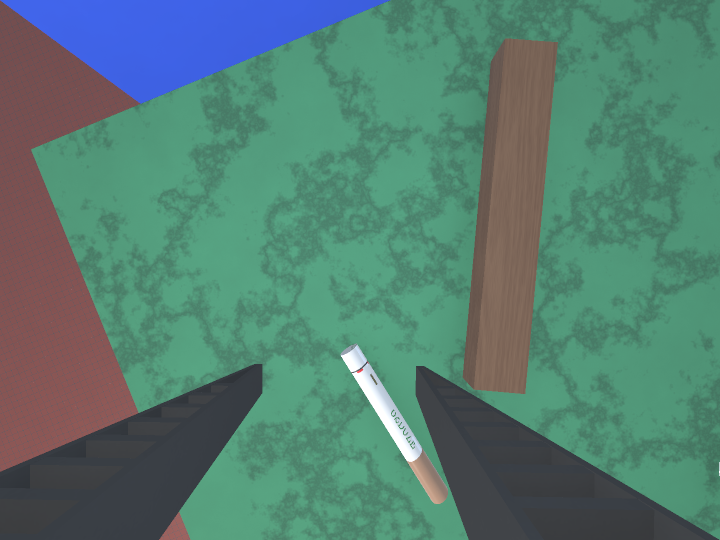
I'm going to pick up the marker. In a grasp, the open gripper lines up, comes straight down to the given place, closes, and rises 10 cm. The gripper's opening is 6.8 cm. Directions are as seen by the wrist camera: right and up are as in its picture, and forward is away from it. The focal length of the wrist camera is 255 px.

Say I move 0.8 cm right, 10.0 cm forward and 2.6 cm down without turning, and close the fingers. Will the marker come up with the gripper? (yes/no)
yes

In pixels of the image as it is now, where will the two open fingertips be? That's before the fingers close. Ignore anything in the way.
(317, 359) and (398, 360)

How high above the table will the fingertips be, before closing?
0.4 cm

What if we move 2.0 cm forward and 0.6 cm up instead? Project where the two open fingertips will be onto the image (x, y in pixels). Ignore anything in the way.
(277, 350) and (407, 352)

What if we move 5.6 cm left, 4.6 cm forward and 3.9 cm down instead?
(200, 408) and (308, 410)

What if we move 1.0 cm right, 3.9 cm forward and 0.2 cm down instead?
(304, 353) and (418, 355)

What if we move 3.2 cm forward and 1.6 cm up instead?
(283, 327) and (403, 328)

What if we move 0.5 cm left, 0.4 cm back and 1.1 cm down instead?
(247, 407) and (406, 409)

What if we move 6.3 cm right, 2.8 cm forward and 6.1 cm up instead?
(396, 246) and (519, 247)

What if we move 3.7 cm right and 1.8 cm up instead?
(345, 337) and (498, 338)

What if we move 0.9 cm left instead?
(241, 379) and (394, 381)
